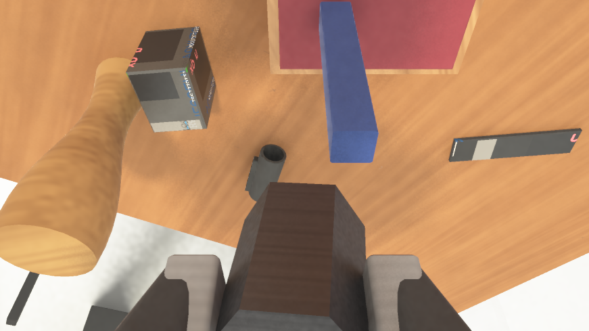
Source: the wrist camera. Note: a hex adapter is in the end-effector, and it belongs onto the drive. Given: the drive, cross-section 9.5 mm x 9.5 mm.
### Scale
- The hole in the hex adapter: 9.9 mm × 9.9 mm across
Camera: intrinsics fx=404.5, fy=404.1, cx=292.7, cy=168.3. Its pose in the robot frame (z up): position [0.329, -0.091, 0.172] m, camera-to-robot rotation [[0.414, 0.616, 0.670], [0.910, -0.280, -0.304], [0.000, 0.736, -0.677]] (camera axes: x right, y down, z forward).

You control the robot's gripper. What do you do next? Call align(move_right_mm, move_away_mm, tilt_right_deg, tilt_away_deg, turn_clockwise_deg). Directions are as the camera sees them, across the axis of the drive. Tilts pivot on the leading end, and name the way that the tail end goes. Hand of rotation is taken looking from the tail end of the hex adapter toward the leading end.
align(11.2, -2.8, 5, 9, 3)
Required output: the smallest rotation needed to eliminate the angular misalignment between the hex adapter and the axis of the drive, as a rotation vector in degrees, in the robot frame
[-2, 11, 0]
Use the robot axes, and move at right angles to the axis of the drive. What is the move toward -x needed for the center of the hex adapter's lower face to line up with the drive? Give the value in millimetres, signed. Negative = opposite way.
-0.8
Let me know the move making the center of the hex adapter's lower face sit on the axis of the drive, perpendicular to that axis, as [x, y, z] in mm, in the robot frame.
[0.8, 11.6, 0.0]
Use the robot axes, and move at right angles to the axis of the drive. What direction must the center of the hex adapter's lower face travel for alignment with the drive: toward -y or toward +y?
+y
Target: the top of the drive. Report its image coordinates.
(353, 147)
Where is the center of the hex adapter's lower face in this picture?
(303, 221)
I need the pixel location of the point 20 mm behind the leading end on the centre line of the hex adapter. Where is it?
(292, 314)
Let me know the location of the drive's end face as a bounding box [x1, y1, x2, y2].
[329, 131, 379, 162]
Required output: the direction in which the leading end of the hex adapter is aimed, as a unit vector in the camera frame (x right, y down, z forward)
[0.11, -0.62, 0.78]
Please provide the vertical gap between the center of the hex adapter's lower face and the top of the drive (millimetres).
16.4 mm
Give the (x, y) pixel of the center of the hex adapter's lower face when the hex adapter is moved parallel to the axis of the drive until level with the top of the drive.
(302, 160)
